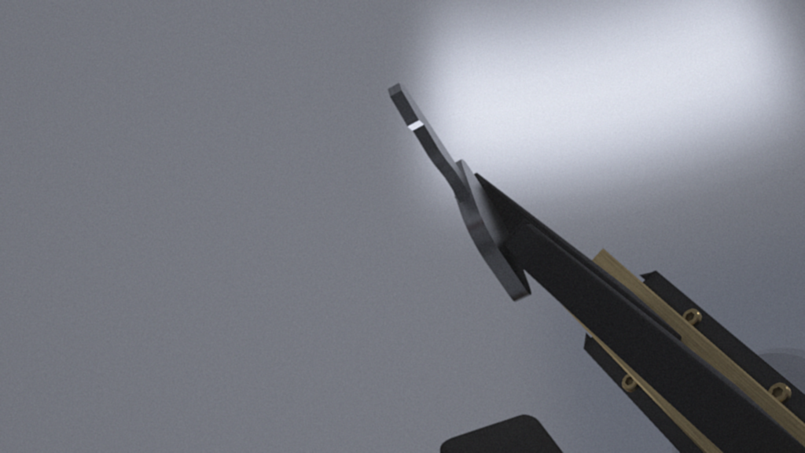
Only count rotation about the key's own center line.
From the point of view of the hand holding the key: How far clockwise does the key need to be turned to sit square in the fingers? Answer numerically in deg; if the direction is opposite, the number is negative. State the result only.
+16
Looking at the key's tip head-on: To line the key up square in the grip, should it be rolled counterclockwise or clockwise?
counterclockwise
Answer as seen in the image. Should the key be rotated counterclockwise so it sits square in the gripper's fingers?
yes
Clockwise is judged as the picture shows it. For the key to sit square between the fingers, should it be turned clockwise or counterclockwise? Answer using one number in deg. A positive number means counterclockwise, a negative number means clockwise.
+16
